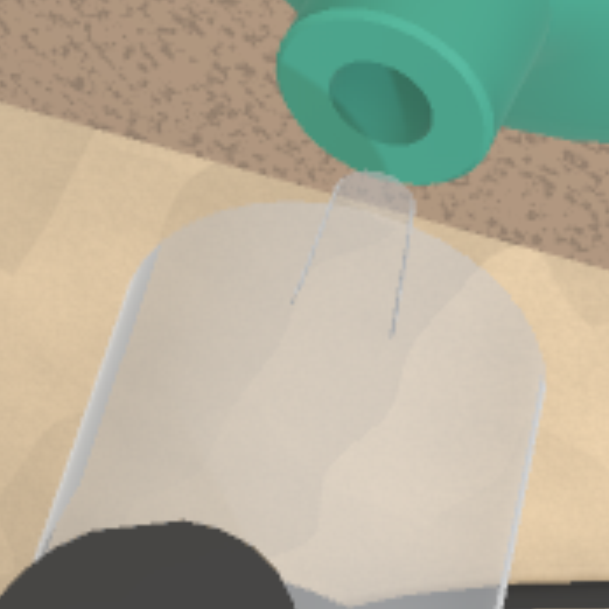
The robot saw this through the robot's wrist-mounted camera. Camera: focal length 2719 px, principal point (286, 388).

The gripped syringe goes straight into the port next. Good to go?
No. Swing the gripped syringe's rear end 9° left and 7° away from the camera, pivoting on its leading end. Shift the gripped syringe 0.0021 m left. Then push it straight in.
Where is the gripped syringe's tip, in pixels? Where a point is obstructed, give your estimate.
(374, 201)
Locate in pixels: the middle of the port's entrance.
(380, 103)
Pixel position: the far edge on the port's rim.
(363, 135)
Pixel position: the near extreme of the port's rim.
(398, 70)
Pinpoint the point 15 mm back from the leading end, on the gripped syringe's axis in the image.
(317, 412)
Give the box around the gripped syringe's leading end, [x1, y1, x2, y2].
[333, 170, 414, 231]
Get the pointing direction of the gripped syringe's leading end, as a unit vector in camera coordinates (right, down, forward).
[0.20, -0.72, 0.66]
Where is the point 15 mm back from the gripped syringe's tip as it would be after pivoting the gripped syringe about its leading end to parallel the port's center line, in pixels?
(261, 412)
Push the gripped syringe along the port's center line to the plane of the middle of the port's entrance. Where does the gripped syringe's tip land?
(418, 118)
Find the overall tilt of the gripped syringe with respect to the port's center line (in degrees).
12
